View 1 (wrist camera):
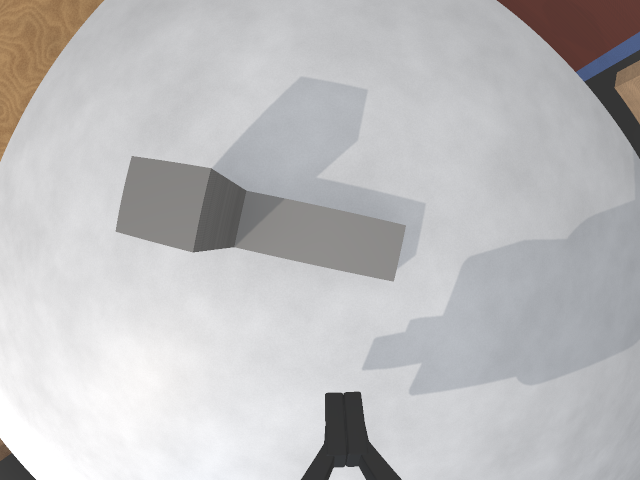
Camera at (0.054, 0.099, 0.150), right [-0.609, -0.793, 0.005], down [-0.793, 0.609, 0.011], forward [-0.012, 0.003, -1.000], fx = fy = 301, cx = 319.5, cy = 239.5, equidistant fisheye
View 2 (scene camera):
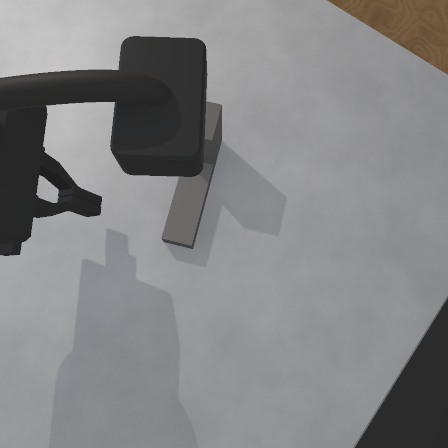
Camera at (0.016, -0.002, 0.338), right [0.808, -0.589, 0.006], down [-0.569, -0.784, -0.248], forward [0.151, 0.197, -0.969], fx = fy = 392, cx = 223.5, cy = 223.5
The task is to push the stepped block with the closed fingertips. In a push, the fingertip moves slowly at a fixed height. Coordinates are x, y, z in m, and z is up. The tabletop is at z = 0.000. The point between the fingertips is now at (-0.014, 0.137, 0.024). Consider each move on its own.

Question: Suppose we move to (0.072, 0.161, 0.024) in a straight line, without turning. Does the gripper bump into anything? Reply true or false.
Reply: false

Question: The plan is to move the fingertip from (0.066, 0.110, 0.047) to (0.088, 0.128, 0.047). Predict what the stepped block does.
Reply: It slides along with almost no turn.

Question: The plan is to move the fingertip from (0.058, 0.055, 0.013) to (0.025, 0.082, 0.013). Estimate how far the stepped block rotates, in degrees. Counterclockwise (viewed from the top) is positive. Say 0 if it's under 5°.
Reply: -23

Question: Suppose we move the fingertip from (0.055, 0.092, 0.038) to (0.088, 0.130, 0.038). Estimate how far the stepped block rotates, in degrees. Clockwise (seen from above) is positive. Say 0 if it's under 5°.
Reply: 0

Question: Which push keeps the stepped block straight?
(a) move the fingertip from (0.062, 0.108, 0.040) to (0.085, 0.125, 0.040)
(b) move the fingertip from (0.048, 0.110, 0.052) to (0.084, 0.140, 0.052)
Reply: (a)

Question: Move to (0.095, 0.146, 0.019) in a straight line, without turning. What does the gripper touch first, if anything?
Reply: The stepped block

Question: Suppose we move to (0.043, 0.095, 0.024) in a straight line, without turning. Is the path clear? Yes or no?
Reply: Yes
